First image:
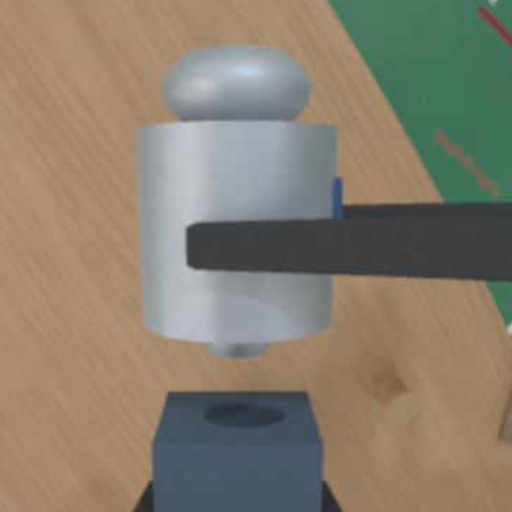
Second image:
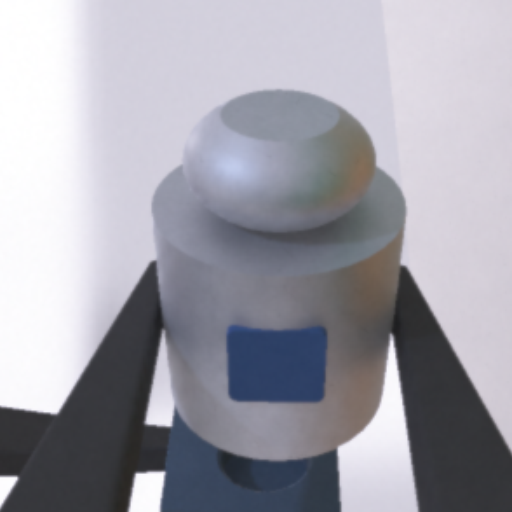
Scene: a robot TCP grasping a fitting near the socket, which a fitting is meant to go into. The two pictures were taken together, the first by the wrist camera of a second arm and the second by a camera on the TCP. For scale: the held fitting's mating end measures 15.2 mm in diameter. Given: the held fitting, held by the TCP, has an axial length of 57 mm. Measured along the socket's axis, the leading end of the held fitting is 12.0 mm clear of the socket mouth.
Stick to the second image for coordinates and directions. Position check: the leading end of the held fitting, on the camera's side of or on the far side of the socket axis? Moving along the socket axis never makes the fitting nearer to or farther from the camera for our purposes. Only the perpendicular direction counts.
far side

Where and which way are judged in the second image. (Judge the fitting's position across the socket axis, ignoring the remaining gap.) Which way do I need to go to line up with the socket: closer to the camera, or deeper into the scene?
Closer to the camera.

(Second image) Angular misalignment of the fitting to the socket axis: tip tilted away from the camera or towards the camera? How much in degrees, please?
0°

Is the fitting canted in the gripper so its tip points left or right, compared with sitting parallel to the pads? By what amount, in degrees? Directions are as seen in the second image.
0°
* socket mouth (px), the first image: (244, 411)
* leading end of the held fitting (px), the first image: (237, 350)
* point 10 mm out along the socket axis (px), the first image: (244, 363)
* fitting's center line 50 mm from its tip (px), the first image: (236, 90)
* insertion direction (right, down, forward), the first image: [0.00, 0.98, 0.19]
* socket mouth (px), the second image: (264, 456)
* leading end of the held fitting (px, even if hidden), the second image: (277, 406)
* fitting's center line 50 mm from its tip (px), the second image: (279, 159)
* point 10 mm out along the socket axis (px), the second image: (265, 419)
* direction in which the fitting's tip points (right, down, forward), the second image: [-0.01, 0.93, 0.37]
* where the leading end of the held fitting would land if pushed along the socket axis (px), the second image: (276, 451)
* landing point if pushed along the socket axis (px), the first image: (237, 408)

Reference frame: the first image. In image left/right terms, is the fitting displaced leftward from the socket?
Yes

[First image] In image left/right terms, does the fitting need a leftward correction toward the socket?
No
